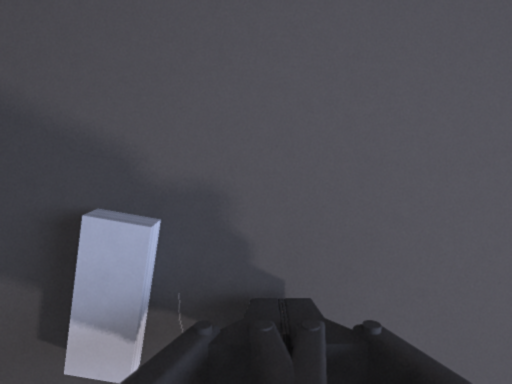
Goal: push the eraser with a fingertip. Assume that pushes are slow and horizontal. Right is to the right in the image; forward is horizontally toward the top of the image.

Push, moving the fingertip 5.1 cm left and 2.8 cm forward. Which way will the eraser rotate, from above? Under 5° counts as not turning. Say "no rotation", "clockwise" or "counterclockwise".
counterclockwise

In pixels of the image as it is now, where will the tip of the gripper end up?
(112, 239)
